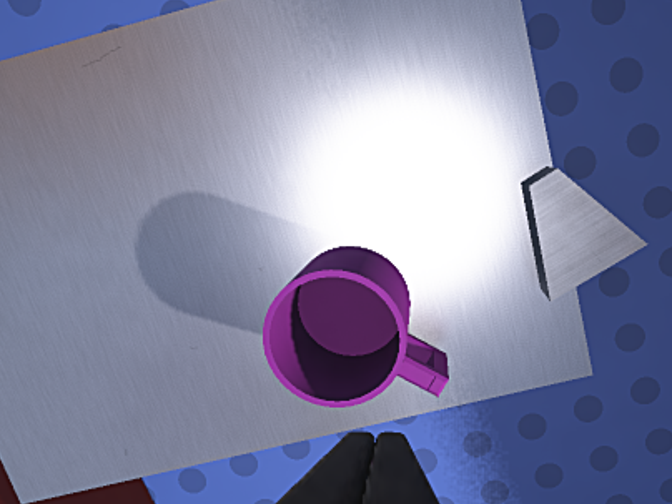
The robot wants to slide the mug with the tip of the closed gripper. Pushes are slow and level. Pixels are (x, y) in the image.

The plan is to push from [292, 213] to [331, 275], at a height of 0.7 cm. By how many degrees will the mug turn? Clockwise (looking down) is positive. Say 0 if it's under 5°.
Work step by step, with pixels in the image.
In the image, it goes mostly down.
The center of mass is at [354, 322]. Projected to the push's height, it's at [359, 311].
The push's line passes through the center of mass.
Pushing down, through the center of mass, slides it with almost no turn.
Answer: 0
